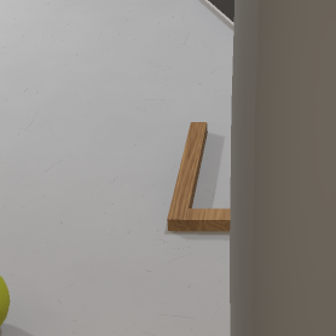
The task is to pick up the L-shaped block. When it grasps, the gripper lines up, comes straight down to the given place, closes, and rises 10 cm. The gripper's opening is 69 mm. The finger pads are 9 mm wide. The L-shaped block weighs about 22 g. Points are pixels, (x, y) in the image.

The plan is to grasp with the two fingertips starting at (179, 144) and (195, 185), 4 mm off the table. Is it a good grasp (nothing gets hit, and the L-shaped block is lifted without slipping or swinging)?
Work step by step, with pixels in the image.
Way in: a finger hits the L-shaped block at (194, 179).
Answer: No.
